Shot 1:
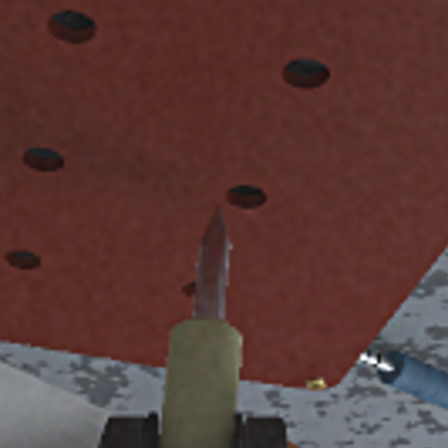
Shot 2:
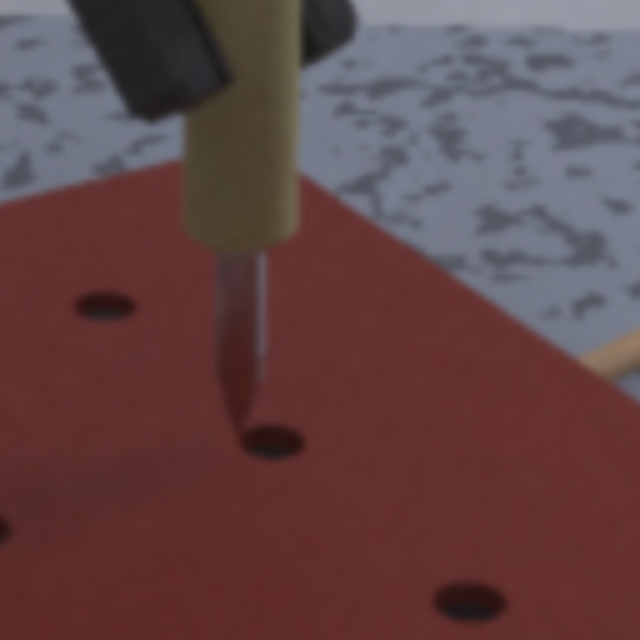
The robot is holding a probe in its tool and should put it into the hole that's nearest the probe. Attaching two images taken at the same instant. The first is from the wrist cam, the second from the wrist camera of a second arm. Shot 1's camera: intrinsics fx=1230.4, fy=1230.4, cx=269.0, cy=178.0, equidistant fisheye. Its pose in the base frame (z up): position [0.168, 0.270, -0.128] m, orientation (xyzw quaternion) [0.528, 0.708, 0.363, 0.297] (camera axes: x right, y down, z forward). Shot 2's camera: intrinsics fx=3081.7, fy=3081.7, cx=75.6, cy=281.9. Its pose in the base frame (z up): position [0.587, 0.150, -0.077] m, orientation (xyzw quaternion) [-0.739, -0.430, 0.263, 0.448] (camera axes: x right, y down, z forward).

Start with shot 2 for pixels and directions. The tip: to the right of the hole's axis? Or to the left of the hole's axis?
Left

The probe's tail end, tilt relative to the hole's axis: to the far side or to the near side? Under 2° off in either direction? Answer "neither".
neither

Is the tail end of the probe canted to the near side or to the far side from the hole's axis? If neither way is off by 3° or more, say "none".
none

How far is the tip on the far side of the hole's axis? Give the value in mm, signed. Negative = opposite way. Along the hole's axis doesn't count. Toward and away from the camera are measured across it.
-3.0

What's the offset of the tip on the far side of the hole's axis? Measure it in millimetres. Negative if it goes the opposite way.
-3.0

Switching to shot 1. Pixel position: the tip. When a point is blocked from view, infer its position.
(218, 206)

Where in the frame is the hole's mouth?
(246, 197)

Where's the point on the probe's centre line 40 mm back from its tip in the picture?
(198, 417)

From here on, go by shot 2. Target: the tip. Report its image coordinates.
(238, 434)

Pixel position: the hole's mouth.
(271, 441)

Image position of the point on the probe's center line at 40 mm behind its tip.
(240, 94)

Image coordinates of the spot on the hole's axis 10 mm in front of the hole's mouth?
(274, 361)

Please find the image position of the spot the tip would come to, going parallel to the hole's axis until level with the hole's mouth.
(238, 455)

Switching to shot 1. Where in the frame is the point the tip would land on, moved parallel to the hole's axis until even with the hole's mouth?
(219, 194)
